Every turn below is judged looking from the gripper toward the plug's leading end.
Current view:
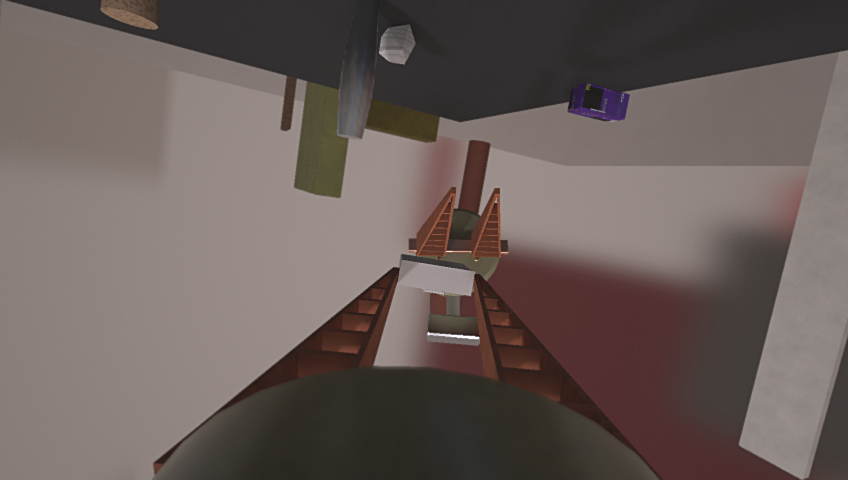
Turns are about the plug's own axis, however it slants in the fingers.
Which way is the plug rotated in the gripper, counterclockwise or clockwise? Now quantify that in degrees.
6 degrees clockwise
